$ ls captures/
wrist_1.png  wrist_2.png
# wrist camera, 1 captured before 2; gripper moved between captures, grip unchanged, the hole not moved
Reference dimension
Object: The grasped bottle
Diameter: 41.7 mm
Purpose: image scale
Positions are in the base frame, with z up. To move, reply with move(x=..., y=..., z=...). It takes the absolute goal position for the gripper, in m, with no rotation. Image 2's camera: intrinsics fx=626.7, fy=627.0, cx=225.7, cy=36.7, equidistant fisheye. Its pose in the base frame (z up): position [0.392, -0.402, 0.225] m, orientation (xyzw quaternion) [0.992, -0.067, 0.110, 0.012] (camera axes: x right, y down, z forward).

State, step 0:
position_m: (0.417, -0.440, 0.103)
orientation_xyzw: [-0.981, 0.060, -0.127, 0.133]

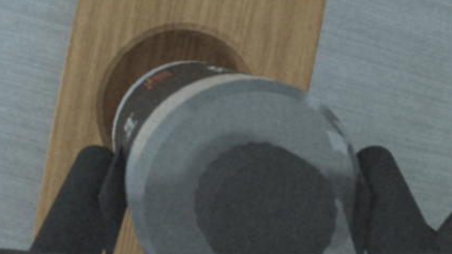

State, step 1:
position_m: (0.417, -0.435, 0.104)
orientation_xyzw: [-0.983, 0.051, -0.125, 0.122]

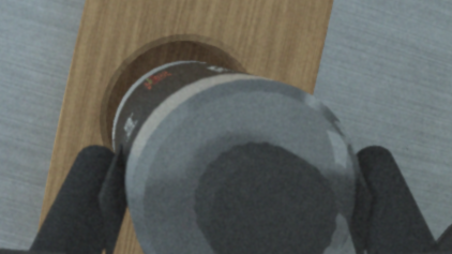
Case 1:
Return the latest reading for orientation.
[-0.983, 0.051, -0.125, 0.122]
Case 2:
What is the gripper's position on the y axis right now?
-0.435 m
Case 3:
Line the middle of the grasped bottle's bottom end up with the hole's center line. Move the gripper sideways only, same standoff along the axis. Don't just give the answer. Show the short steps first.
Now at (0.417, -0.435, 0.104)
Move by (0.002, 0.002, 0.000)
x: 0.417 + 0.002 = 0.419
y: -0.435 + 0.002 = -0.433
z: 0.104 + 0.000 = 0.104
So: move(x=0.419, y=-0.433, z=0.104)
